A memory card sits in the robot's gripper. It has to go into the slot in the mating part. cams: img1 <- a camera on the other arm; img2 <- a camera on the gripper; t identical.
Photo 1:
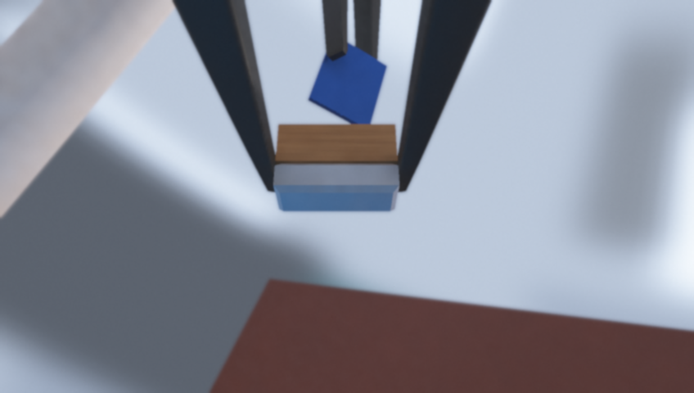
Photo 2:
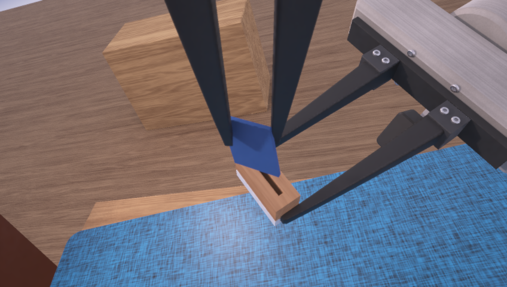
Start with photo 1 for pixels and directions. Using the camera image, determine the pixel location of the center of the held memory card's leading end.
(338, 115)
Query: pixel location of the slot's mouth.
(337, 138)
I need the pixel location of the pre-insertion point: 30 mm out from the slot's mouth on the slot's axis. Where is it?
(337, 70)
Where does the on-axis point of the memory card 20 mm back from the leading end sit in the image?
(352, 74)
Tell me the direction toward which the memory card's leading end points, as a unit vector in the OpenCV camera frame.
[-0.25, 0.84, -0.49]
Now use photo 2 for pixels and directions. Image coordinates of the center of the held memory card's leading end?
(257, 168)
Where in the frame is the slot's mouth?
(266, 175)
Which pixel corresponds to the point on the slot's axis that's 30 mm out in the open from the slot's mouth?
(266, 146)
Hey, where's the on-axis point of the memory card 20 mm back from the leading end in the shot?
(250, 140)
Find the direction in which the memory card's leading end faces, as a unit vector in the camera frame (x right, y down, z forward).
[0.17, 0.67, 0.73]
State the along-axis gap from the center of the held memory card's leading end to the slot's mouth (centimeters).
1.36 cm
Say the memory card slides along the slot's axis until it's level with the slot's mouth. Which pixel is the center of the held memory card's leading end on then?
(257, 180)
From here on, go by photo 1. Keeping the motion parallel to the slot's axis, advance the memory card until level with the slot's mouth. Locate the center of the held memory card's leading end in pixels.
(338, 147)
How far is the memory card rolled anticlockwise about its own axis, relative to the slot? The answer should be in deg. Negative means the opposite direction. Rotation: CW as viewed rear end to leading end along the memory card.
28.1
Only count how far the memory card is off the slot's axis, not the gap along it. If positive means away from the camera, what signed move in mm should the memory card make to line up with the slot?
-5.3 mm
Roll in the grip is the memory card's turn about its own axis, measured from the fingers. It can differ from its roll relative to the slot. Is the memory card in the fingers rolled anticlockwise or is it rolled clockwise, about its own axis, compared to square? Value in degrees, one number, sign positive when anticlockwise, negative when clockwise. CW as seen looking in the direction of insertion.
-29.3
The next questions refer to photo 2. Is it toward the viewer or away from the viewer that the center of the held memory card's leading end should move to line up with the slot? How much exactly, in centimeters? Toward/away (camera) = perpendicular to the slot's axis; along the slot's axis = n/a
away, 0.27 cm
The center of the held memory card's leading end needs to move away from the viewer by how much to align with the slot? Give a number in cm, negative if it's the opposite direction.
0.27
